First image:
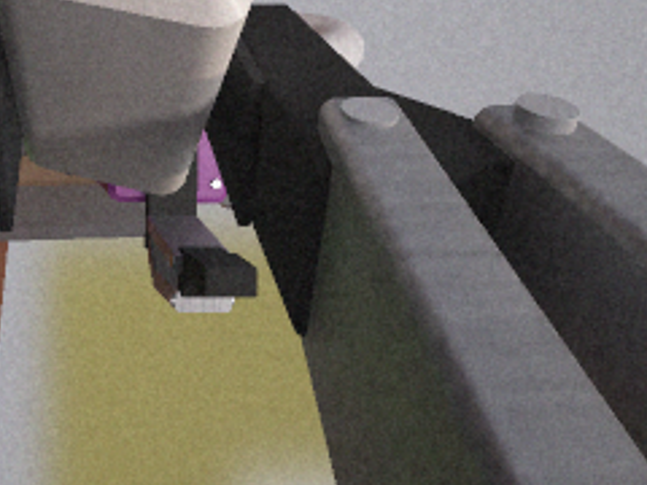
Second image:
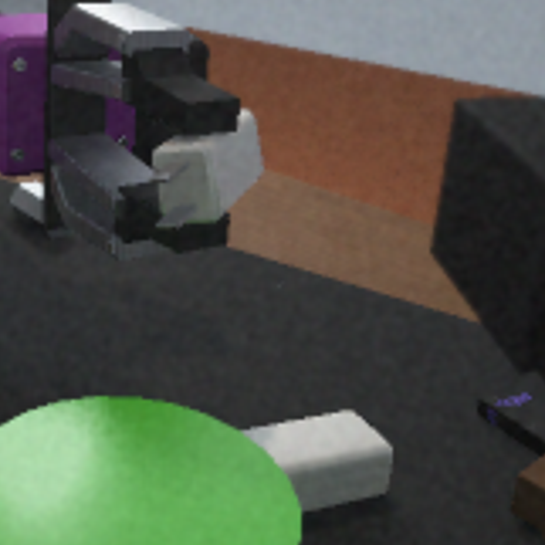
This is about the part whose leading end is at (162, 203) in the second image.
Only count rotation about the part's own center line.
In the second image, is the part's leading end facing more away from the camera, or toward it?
Toward
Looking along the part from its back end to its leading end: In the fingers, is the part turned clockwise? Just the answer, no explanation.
Yes
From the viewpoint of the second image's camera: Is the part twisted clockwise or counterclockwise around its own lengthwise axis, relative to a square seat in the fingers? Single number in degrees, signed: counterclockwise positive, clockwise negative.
15
